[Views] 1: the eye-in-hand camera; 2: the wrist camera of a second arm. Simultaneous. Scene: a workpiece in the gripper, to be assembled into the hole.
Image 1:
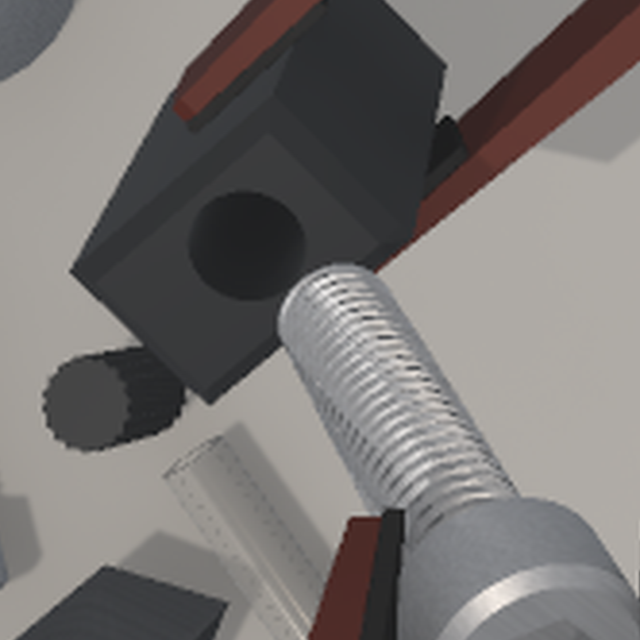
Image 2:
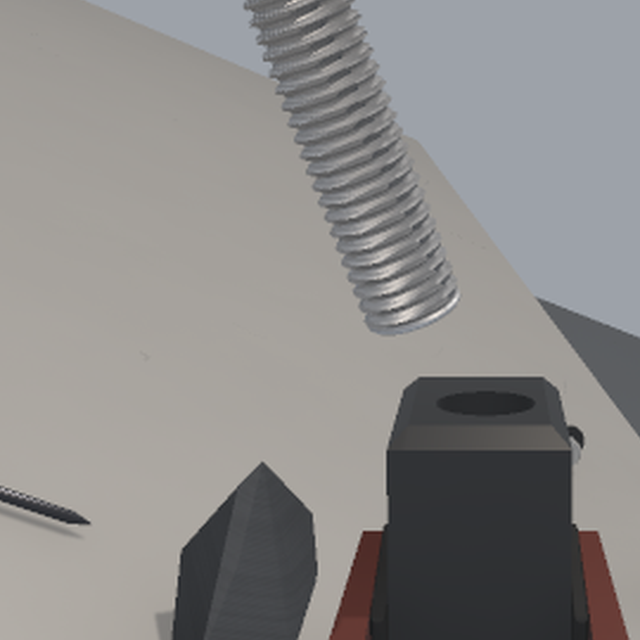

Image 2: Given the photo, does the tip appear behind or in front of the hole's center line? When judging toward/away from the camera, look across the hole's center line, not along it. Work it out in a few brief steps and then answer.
Image 2: tip at (414, 312), hole at (485, 403)
Image 1: tip at (334, 314), hole at (247, 246)
Let g be the gap along the axis, d the offset away from image 2's camera, and s the offset to the right in image 2
s ≈ -8.5 mm
In image 2 it looks 10.6 mm out along the axis: 0.97 g + 0.24 d + 0.01 s = 10.6
In image 1 it looks 3.3 mm out along the axis: 0.43 g + 0.82 d - 0.38 s = 3.3
Solving: g = 12.6 mm, d = -6.5 mm
So: in front
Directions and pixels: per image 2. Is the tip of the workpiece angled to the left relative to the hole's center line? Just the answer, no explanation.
no
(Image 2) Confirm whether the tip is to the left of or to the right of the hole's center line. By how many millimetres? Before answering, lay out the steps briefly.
Tip at (414, 312), hole at (485, 403)
Gap along the axis ≈ 12.5 mm
Pushed straight in, it lands at (415, 416)
Its miss has a component of 70.0 px to the left
Scale that way ≈ 8.27 px/mm
Offset = 70.0 / 8.27 = 8.5 mm
So: left, 8.5 mm
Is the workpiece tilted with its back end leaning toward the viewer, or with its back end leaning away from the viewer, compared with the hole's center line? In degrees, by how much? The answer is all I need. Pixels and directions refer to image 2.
toward, 13°
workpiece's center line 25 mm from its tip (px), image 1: (411, 448)
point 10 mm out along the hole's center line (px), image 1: (232, 287)
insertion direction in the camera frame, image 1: [0.03, -0.33, 0.94]
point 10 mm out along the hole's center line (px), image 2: (485, 323)
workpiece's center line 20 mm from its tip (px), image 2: (356, 155)
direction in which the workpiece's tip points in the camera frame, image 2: [0.31, 0.89, 0.35]
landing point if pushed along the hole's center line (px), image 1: (348, 262)
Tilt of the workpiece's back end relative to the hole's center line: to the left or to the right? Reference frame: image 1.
right
